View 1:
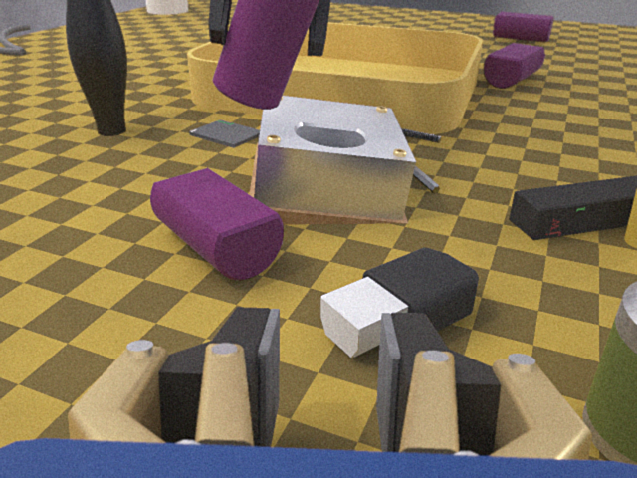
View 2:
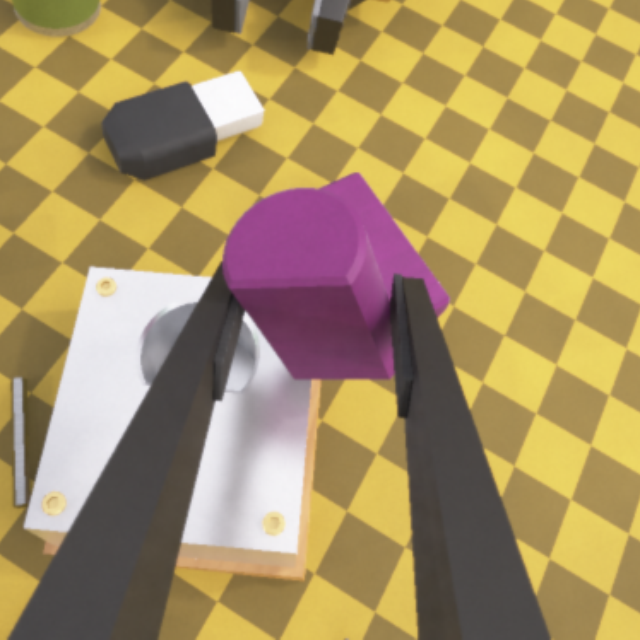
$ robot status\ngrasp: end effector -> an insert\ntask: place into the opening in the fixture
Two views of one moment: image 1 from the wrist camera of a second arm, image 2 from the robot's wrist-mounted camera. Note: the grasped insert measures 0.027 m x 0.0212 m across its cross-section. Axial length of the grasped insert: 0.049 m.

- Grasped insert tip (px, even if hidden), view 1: (245, 94)
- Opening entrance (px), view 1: (331, 133)
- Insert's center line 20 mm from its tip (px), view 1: (262, 45)
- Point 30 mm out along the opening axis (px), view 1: (342, 58)
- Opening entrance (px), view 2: (198, 352)
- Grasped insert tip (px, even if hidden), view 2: (344, 350)
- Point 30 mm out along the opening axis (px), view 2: (184, 301)
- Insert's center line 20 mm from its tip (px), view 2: (326, 313)
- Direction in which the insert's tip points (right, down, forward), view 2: [0.23, 0.51, 0.83]
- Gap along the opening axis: 11.7 mm
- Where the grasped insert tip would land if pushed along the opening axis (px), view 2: (341, 367)
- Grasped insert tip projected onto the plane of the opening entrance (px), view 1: (243, 123)

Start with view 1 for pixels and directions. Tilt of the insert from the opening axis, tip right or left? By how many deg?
15° left

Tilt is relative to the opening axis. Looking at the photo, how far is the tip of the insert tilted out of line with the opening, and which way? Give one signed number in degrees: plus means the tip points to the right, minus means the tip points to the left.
-15°

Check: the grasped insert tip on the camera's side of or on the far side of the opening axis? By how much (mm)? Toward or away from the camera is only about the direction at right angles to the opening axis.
0.4 mm to the camera's side

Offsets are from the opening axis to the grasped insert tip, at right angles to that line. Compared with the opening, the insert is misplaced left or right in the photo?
Left

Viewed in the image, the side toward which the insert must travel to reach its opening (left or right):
Right

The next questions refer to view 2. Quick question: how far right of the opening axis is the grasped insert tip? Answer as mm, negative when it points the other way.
34.8

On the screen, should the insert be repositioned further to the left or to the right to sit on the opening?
It should be repositioned further to the left.
